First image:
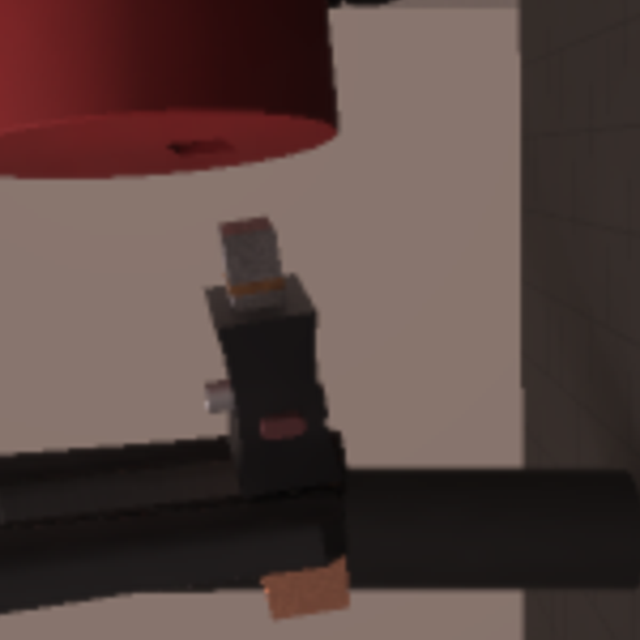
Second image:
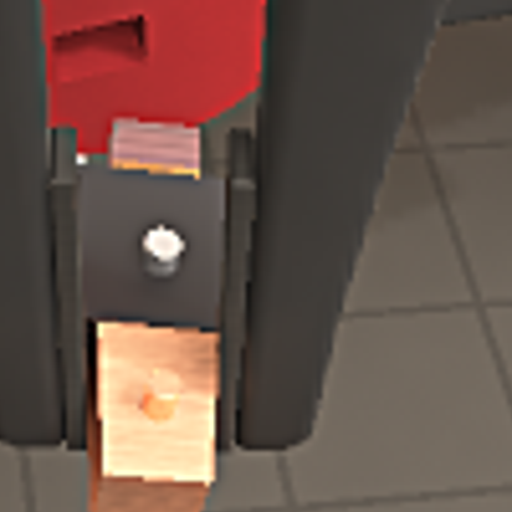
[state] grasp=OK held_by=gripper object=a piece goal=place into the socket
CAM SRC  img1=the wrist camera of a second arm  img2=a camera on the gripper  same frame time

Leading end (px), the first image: [245, 225]
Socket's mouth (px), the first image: [201, 147]
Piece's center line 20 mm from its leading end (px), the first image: [278, 428]
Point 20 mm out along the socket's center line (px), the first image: [217, 353]
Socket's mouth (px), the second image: [100, 49]
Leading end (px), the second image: [152, 141]
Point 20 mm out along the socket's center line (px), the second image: [163, 214]
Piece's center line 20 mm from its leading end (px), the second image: [151, 327]
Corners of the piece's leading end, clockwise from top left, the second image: [114, 118], [200, 127], [190, 164], [106, 155]
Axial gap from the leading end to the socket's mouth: 8.3 mm
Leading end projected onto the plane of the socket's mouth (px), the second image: [127, 76]
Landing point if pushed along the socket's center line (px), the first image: [238, 140]
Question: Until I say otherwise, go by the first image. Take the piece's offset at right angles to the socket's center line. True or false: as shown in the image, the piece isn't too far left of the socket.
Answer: True
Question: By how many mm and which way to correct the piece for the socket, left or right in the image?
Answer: 3.6 mm left
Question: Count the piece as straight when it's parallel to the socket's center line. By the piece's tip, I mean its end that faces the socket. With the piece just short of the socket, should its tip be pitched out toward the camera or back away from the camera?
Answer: Back away from the camera
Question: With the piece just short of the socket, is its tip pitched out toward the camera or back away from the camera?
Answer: Out toward the camera
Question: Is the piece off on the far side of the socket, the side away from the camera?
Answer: No
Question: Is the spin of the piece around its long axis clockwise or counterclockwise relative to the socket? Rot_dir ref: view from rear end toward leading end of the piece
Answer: Clockwise
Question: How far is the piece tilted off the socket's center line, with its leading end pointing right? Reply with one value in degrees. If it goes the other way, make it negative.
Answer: -5
